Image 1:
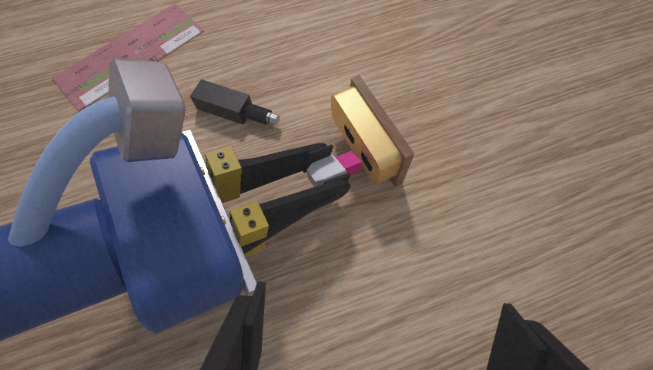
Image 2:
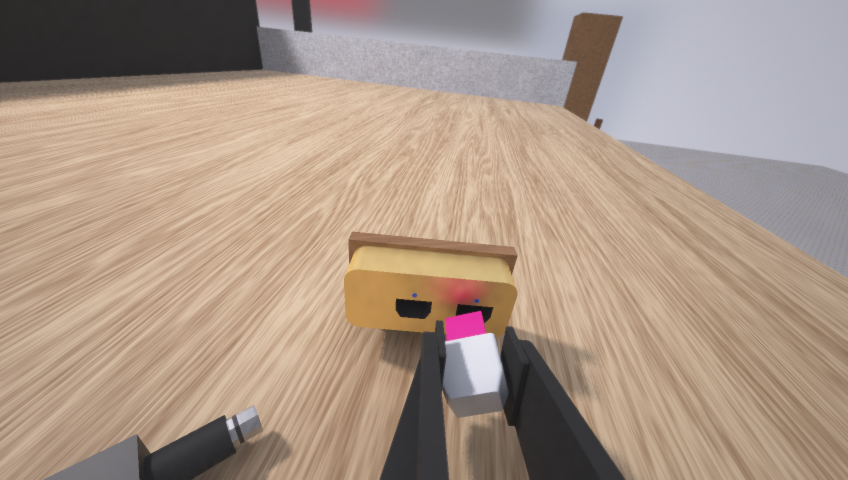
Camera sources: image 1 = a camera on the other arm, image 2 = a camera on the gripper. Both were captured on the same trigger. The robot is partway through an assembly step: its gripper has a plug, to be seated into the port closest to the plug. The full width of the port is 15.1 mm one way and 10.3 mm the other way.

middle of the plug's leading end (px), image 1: (357, 161)
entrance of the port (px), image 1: (366, 162)
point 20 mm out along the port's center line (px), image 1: (341, 173)
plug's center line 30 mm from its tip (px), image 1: (319, 176)
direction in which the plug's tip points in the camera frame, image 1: [0.89, -0.37, 0.26]
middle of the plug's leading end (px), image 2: (465, 323)
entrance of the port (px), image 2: (473, 314)
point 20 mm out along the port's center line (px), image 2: (479, 354)
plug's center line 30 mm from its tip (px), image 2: (474, 386)
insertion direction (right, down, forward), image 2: [0.02, -0.51, 0.86]
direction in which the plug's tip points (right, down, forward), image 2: [0.02, -0.42, 0.91]
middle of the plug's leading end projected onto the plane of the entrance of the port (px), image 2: (464, 313)
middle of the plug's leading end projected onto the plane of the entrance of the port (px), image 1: (363, 158)
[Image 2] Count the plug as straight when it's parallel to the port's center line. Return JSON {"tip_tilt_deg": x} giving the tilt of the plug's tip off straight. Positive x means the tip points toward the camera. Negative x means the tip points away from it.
{"tip_tilt_deg": -6}
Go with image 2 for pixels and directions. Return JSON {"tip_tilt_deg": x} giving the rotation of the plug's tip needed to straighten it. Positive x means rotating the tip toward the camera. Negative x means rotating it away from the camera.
{"tip_tilt_deg": 6}
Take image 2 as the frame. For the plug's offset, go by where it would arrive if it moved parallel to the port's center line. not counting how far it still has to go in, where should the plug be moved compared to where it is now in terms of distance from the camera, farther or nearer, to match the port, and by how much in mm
farther, 1.1 mm
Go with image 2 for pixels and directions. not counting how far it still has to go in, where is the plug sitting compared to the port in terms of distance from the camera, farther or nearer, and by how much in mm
nearer, 1.1 mm
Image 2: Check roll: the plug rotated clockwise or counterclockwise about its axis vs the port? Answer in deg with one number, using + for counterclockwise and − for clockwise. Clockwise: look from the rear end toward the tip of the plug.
21
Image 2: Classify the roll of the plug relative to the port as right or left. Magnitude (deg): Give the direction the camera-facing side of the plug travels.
left, 21°
